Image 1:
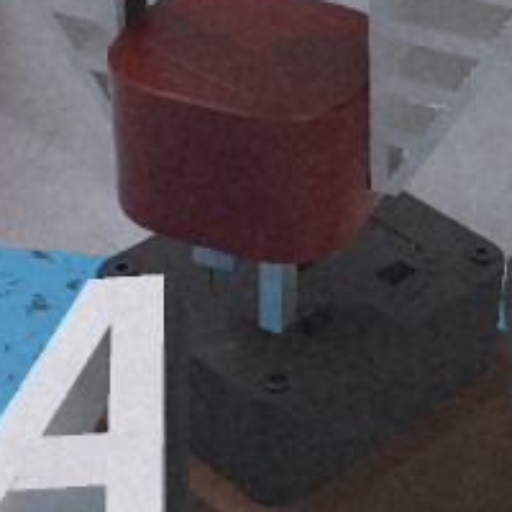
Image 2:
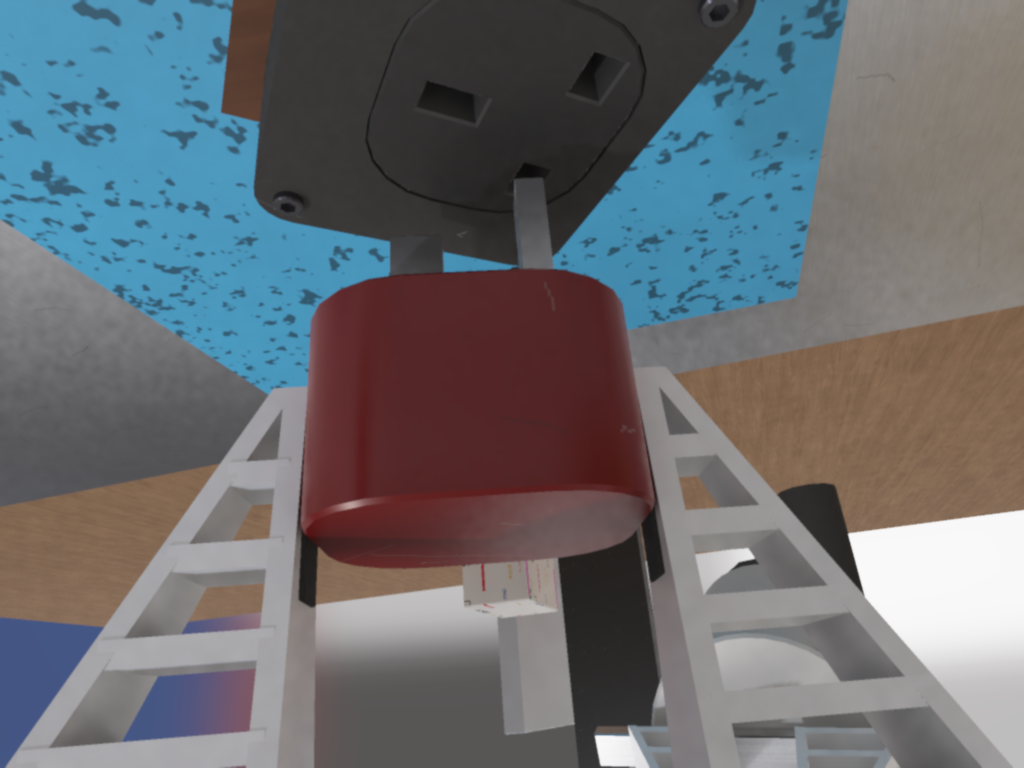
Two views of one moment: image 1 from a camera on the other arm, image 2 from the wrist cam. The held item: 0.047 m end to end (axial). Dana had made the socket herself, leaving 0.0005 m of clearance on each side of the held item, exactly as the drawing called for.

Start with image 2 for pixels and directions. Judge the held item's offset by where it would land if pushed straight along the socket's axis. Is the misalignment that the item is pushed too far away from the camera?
Yes

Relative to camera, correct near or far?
Near

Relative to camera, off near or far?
Far

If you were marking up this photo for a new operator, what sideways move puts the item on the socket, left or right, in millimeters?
Right, 6.9 mm

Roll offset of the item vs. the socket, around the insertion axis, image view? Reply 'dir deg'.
ccw 23
